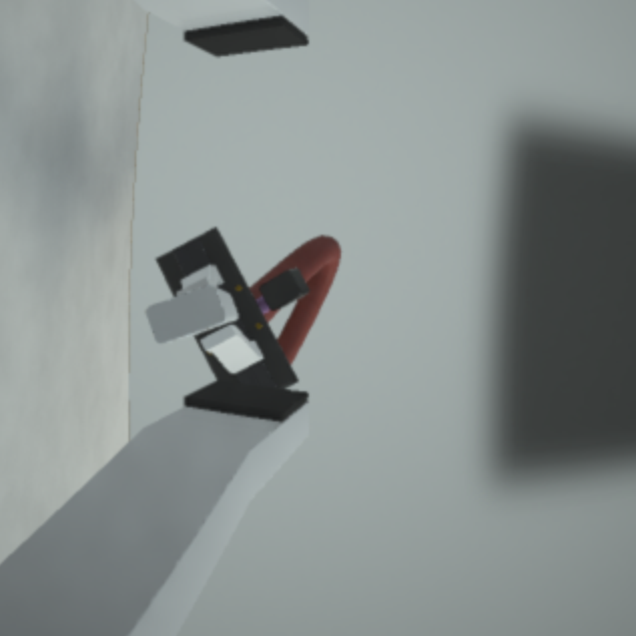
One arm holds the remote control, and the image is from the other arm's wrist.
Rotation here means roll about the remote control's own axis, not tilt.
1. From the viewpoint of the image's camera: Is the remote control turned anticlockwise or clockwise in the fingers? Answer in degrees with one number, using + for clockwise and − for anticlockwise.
+8
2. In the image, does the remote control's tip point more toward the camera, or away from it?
toward
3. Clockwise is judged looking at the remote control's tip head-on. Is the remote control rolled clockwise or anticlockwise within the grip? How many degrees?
clockwise, 8 deg
